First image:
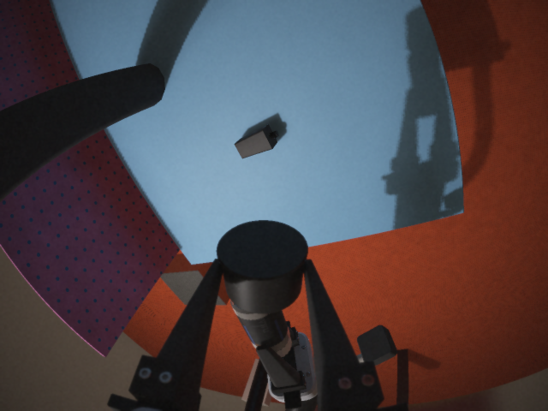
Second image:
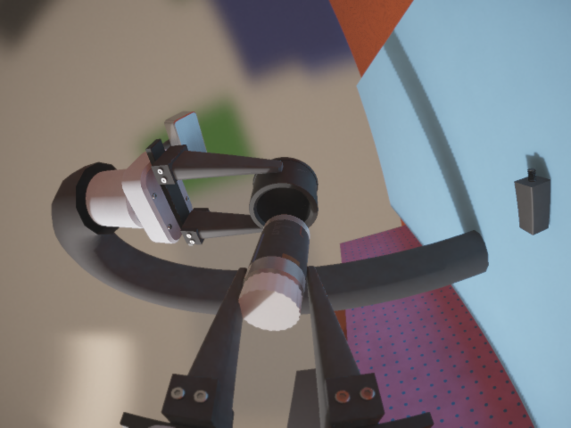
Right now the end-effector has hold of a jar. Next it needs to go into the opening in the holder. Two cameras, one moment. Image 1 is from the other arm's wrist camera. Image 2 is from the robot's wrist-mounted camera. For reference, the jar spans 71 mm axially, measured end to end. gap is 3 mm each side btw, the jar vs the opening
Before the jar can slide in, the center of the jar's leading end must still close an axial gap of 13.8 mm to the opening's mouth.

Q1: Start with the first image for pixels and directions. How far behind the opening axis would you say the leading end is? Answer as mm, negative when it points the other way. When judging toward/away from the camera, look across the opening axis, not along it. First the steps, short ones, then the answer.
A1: The first image: leading end at (251, 294), opening at (263, 283)
The second image: leading end at (286, 233), opening at (283, 211)
Let g be the gap along the axis, d the offset away from the first image's camera, and s the offset to the right in the first image
s ≈ -8.5 mm
In the first image it looks 7.4 mm out along the axis: 0.66 g - 0.75 d - 0.03 s = 7.4
In the second image it looks 3.3 mm across the axis (right is positive): 1.0 d - 0.07 s = 3.3
Solving: g = 13.9 mm, d = 2.7 mm
Final answer: 2.7

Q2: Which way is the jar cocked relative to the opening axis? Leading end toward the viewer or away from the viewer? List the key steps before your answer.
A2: Leading end at (251, 294)
50 mm back along its center line: (268, 332)
If it were straight, that would be at (255, 330)
The difference has a component of 4.2 px toward the viewer
At about 1.0 px/mm, that's 4.2 / 1.0 = 4.2 mm
Its tail end leans asin(4.2 / 50) = 5° that way, so its leading end points away from the viewer
Final answer: away
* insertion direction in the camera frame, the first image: [0.00, -0.86, -0.52]
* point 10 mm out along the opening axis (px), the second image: (282, 221)
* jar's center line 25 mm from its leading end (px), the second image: (281, 255)
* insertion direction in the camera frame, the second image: [0.04, -0.66, 0.75]
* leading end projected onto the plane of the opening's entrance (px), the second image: (287, 220)
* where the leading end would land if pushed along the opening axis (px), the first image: (250, 281)

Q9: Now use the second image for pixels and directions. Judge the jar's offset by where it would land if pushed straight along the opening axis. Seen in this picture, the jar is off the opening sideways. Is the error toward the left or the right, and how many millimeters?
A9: Toward the right, 3.2 mm

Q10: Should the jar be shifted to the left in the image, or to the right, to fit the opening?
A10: It should be shifted to the left.
